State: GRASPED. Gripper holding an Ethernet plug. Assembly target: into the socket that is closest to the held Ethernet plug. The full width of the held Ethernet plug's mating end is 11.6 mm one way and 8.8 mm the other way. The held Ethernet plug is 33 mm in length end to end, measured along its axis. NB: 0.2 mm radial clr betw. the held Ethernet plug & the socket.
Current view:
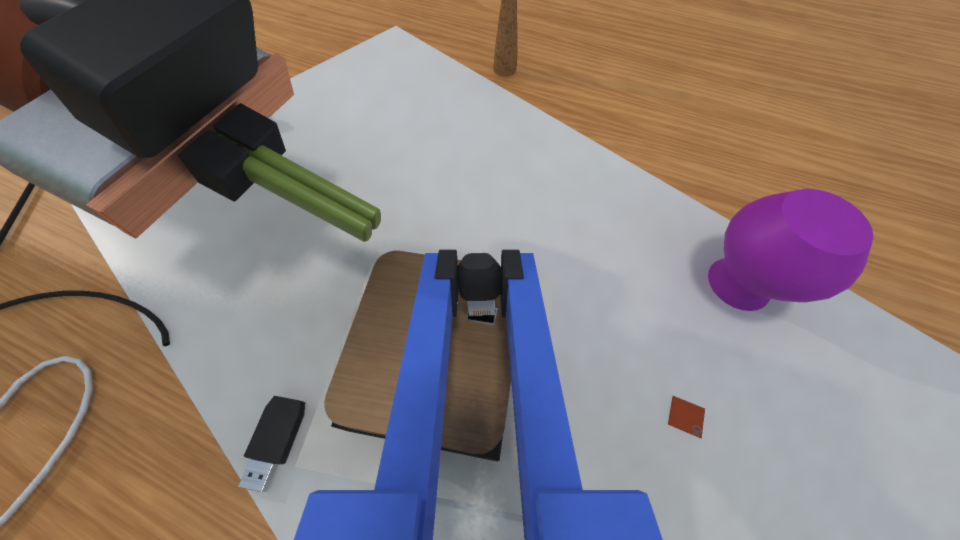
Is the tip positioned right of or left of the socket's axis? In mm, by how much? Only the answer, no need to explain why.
0.2 mm right

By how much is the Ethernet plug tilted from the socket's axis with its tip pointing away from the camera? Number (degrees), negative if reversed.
-10

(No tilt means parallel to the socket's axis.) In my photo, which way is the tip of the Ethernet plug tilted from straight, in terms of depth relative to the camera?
Toward the camera

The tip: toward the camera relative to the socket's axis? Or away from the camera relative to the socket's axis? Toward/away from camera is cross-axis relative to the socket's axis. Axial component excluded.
away

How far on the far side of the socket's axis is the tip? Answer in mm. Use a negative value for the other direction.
+1.0

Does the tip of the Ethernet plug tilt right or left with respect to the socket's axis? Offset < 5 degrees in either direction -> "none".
none

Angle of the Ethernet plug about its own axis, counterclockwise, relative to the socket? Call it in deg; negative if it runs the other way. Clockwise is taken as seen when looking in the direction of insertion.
+10

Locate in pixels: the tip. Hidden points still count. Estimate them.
(482, 309)

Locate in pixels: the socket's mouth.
(481, 314)

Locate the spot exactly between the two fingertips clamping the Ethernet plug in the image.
(479, 269)

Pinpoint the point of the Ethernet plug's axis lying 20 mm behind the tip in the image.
(479, 282)

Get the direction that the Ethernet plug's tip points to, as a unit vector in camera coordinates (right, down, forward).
[0.06, 0.64, 0.77]

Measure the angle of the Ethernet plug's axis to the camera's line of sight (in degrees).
34

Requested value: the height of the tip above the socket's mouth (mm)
3.4

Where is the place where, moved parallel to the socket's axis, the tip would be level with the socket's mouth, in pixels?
(482, 312)
